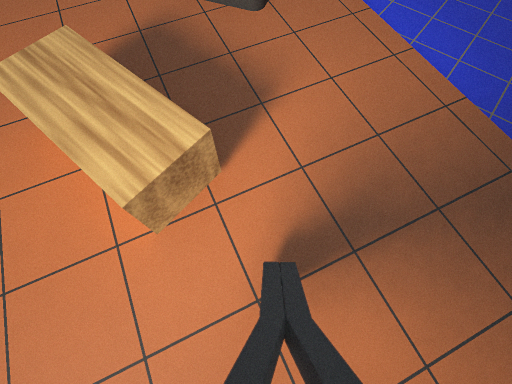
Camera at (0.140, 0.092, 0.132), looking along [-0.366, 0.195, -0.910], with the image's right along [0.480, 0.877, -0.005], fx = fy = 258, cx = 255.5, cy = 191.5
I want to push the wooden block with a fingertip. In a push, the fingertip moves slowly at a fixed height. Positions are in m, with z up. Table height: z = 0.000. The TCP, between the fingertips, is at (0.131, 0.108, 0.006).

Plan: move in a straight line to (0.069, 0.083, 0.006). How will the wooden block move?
It slides along with almost no turn.
